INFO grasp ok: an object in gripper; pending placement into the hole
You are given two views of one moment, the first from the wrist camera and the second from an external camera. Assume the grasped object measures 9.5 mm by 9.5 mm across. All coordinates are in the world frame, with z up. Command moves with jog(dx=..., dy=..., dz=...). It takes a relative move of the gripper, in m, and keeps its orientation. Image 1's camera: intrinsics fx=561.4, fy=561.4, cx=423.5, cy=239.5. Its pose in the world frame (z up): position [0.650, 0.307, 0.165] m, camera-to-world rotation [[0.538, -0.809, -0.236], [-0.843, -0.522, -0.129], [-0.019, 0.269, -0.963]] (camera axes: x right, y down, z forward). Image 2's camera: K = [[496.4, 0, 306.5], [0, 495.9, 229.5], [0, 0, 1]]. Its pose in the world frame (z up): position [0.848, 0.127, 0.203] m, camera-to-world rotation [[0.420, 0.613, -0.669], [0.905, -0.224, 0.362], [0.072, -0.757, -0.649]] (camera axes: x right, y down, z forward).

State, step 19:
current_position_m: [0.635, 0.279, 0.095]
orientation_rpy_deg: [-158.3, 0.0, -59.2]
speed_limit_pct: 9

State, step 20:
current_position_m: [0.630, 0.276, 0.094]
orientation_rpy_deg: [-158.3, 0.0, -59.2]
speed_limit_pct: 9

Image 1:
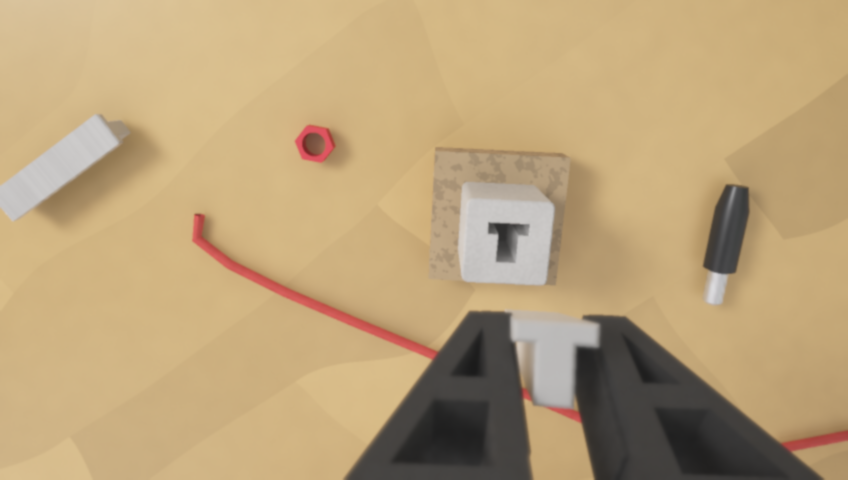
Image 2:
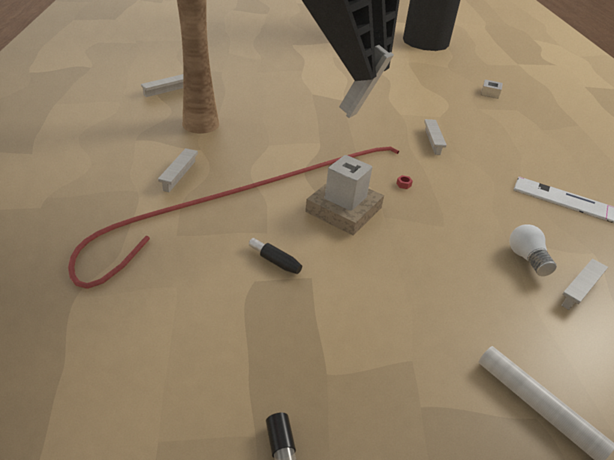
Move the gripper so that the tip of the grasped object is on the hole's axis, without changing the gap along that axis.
jog(dx=0.007, dy=0.004, dz=0.000)
